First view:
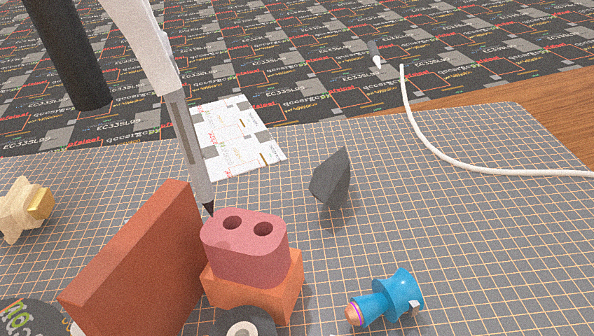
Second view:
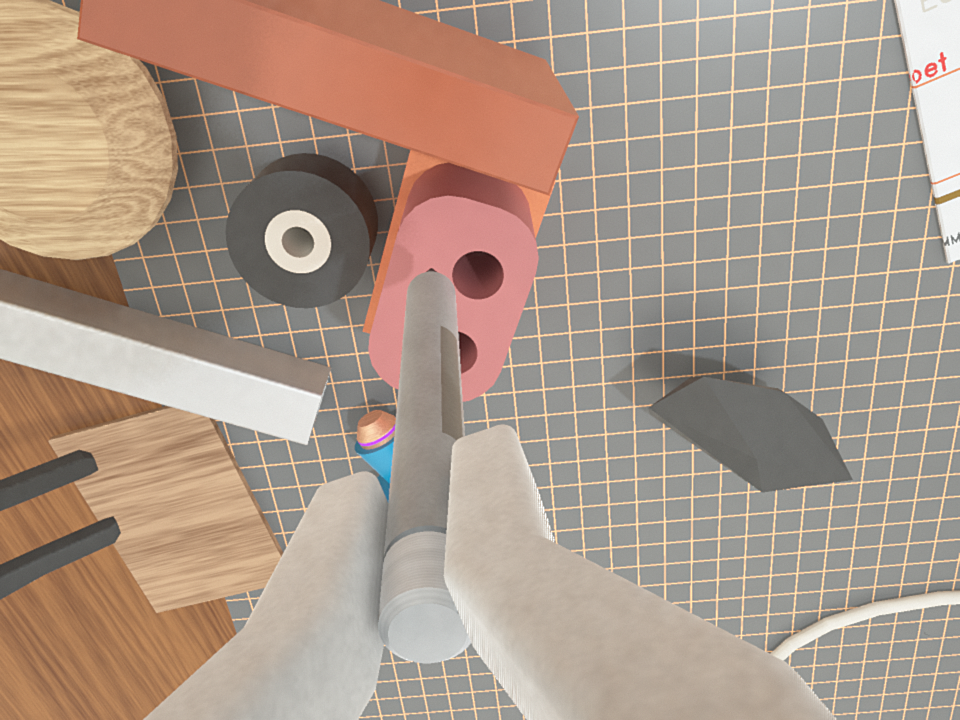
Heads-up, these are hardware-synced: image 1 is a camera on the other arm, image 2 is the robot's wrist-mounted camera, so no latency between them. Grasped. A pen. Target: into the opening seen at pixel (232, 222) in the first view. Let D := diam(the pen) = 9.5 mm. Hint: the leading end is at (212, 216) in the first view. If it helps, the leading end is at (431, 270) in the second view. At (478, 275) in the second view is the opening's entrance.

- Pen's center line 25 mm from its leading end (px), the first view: (201, 182)
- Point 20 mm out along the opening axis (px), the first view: (225, 198)
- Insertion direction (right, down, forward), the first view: [0.08, 0.78, 0.62]
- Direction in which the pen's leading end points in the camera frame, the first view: [0.11, 0.81, 0.58]
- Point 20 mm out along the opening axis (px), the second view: (477, 310)
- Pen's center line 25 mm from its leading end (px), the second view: (431, 315)
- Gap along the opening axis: 15.1 mm
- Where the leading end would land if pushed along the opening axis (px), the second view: (435, 246)
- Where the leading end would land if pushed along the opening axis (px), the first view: (218, 234)
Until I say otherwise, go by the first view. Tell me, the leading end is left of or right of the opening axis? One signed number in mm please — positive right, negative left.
-10.1
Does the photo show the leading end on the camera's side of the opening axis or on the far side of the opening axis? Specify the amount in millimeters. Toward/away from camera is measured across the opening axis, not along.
6.5 mm to the camera's side
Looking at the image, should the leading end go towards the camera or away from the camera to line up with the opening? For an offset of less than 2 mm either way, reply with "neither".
Away
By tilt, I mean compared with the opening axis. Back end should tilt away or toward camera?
toward
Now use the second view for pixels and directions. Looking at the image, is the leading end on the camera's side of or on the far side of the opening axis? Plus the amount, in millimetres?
6.2 mm to the camera's side
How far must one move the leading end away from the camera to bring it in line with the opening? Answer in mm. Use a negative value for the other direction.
6.2
